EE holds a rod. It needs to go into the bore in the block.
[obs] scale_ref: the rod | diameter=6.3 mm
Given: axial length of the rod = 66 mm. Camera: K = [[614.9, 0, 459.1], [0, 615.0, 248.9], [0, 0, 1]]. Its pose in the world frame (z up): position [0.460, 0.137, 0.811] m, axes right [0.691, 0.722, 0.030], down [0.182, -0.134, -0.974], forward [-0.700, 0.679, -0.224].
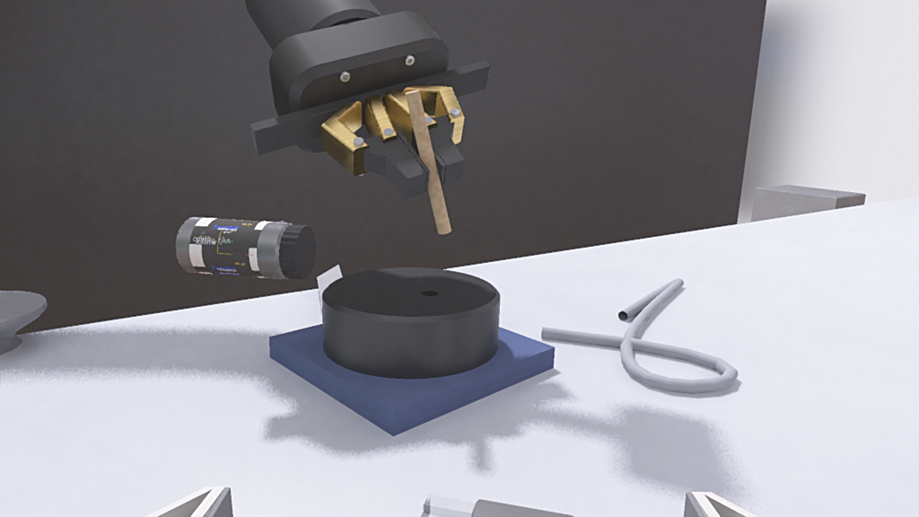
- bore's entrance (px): [430, 293]
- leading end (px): [444, 231]
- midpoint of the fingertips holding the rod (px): [435, 179]
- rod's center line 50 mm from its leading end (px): [420, 128]
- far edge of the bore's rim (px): [430, 290]
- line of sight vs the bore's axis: 73 deg
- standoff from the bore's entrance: 30.3 mm
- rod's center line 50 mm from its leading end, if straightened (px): [447, 124]
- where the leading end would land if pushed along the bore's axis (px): [443, 292]
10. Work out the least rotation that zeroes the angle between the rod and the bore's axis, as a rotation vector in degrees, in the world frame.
[-16, 4, 0]
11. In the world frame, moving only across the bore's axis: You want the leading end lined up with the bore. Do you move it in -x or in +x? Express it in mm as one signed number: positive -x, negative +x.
3.3
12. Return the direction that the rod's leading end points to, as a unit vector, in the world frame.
[0.06, 0.27, -0.96]
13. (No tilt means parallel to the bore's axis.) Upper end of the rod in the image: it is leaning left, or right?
left
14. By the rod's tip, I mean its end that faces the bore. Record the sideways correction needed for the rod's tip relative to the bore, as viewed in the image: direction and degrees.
Left, 14°
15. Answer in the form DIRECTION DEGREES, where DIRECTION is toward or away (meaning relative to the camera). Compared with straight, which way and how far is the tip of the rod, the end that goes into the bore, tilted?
away 8
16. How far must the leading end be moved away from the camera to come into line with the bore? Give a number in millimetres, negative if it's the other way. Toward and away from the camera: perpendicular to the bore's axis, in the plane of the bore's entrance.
-1.3
